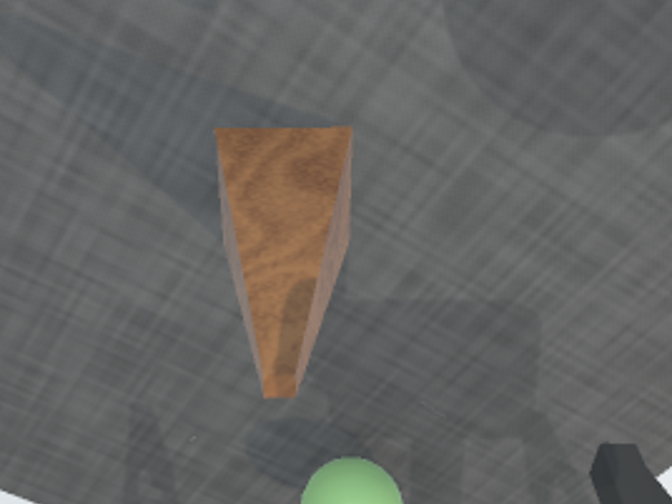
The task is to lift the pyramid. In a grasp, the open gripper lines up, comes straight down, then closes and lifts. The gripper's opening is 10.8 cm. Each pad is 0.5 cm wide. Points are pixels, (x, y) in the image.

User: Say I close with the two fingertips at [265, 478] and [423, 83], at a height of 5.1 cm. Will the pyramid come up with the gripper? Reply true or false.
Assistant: false
